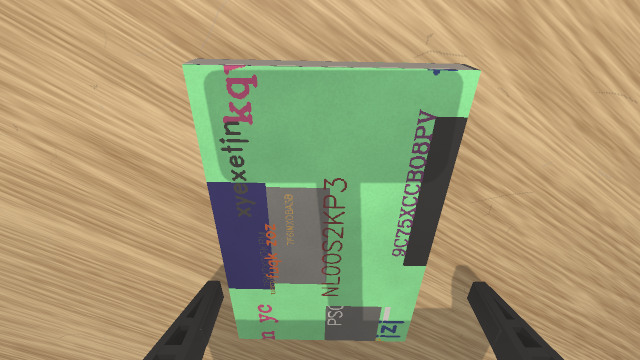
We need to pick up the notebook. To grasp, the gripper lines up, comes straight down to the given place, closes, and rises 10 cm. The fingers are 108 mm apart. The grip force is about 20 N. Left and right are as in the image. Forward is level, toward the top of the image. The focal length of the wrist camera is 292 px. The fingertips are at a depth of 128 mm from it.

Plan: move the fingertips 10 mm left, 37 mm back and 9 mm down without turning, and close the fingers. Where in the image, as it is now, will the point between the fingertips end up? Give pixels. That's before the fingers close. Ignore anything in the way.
(322, 321)

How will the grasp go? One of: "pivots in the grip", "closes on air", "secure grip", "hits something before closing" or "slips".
secure grip

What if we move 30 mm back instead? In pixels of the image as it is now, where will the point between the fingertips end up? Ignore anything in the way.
(342, 330)

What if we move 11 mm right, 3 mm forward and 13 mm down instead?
(367, 262)
